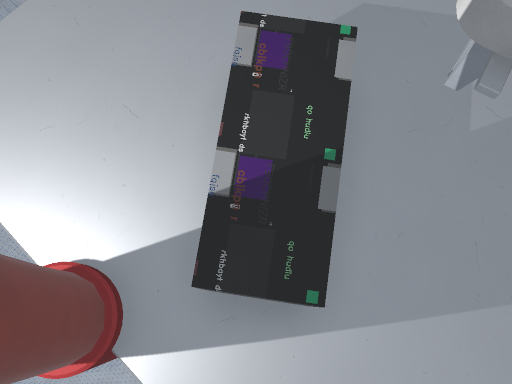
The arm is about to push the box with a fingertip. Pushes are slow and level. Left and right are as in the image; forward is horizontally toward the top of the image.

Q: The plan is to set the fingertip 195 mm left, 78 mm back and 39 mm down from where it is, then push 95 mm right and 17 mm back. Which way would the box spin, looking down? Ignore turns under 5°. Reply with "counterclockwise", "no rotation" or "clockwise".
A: counterclockwise
